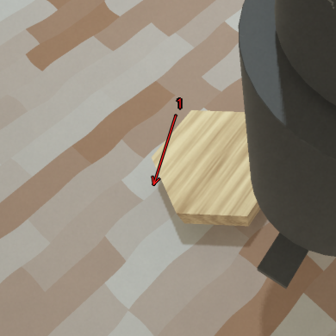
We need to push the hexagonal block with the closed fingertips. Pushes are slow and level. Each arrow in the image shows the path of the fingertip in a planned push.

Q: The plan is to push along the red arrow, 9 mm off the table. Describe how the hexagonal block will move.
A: It slides, and turns counterclockwise by about 15° (seen from above).
